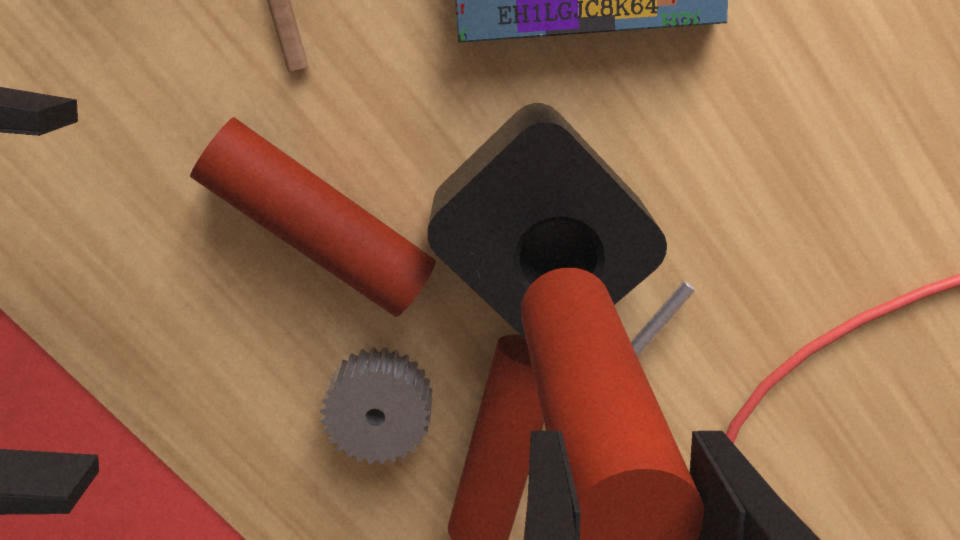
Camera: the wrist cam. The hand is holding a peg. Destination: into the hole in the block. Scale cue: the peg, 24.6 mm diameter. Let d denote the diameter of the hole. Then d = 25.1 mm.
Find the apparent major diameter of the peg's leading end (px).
91

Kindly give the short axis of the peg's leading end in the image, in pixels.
79

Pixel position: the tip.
[565, 308]

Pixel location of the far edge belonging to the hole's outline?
[568, 295]

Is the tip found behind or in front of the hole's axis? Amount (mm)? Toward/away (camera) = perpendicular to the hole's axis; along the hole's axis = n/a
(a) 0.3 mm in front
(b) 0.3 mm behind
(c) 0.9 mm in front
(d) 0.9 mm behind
c

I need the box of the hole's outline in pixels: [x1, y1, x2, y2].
[520, 222, 598, 296]

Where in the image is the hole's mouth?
[559, 260]

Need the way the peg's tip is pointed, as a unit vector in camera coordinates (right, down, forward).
[-0.05, -0.41, 0.91]

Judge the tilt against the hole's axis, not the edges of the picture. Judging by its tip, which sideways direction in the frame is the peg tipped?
Left

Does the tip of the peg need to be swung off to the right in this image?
Yes.

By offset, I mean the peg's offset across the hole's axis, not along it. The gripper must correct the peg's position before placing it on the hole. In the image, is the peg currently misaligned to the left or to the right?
To the left

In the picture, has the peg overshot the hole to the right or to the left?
It has overshot to the left.

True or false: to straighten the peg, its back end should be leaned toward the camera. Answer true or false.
true

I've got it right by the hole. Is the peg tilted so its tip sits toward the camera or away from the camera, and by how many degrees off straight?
Tip toward the camera, 5°

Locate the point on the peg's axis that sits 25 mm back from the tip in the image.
[581, 356]

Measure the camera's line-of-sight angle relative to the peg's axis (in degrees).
29

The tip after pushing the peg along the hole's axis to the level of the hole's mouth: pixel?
[553, 258]

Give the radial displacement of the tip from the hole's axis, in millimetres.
1.9
